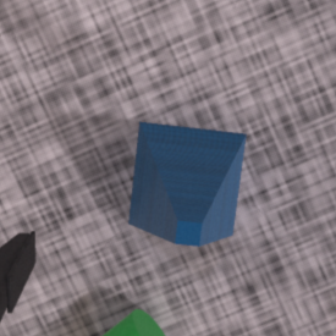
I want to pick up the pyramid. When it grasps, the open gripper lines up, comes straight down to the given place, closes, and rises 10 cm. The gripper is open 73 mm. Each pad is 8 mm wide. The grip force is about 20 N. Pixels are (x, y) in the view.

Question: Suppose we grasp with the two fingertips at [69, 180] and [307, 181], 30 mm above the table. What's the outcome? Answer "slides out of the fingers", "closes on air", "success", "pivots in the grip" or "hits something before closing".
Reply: success
